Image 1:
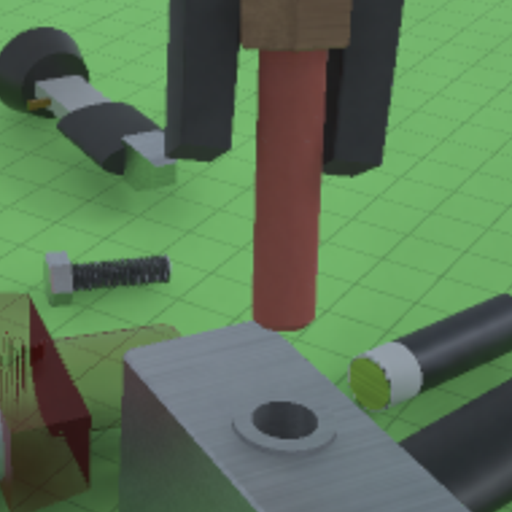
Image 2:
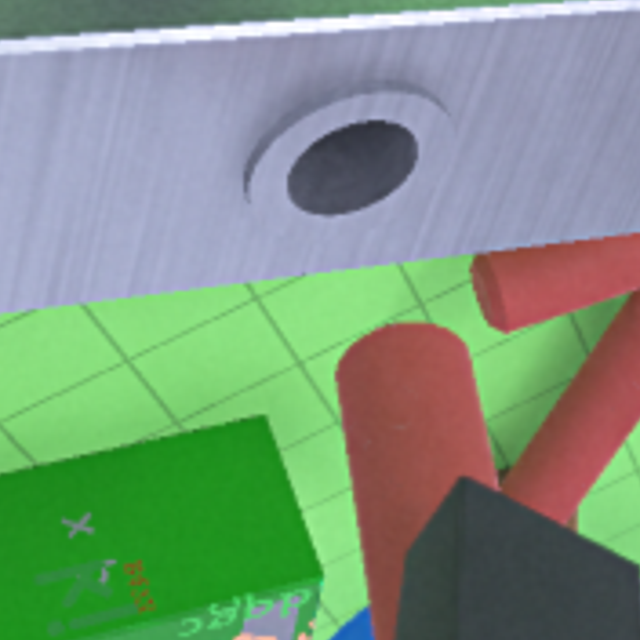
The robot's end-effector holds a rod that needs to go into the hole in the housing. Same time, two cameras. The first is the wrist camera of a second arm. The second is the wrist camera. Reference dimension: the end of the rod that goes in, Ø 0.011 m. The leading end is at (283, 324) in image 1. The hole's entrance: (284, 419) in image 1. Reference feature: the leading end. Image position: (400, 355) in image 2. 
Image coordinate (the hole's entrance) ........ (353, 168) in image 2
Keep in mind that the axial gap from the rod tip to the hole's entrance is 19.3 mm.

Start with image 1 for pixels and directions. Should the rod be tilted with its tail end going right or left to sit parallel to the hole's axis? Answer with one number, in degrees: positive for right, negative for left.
4
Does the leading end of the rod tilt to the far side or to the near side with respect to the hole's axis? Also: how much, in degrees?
13° to the near side
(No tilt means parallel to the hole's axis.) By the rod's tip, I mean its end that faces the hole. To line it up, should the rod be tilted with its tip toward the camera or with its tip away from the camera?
Tilt it 13° with its tip away from the camera.
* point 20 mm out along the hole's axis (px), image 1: (295, 325)
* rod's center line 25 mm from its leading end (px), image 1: (288, 183)
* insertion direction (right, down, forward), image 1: [0.00, 0.82, 0.57]
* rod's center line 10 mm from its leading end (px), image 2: (418, 453)
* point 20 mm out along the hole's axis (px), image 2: (432, 350)
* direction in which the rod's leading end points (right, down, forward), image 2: [-0.18, -0.62, 0.76]
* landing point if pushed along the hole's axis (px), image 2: (326, 180)
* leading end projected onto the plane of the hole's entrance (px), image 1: (273, 414)
